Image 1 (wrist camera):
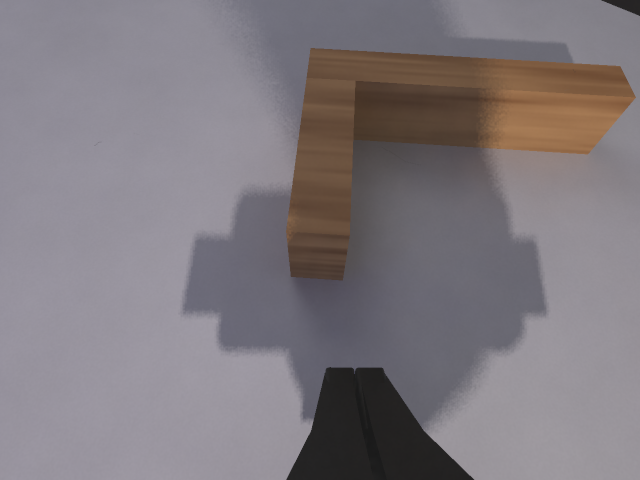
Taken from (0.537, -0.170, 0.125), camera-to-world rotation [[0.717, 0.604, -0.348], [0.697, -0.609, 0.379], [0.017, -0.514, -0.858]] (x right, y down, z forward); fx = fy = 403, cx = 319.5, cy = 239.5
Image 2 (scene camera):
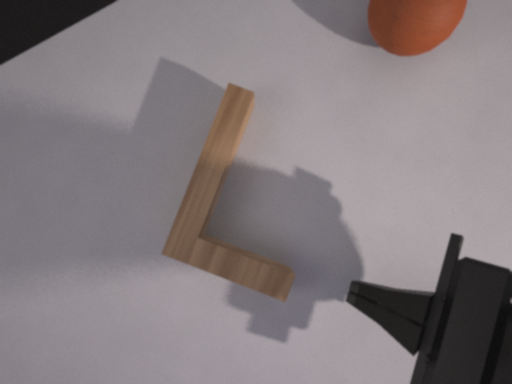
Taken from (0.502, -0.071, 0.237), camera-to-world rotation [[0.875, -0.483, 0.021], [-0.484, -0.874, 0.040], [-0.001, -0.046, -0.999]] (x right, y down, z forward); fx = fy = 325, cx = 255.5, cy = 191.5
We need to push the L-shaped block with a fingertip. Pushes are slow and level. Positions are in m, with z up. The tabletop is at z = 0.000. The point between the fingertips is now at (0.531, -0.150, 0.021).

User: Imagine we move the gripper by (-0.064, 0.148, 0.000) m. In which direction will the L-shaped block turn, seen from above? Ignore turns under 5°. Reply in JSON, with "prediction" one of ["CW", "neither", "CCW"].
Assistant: {"prediction": "CCW"}
